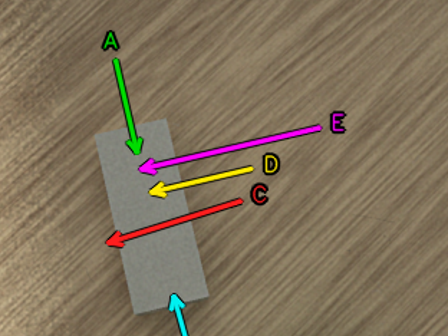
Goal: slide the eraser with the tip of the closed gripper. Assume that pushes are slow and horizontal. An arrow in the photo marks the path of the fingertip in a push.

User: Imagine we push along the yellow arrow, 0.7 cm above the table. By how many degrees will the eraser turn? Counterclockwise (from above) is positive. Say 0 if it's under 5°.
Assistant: 25
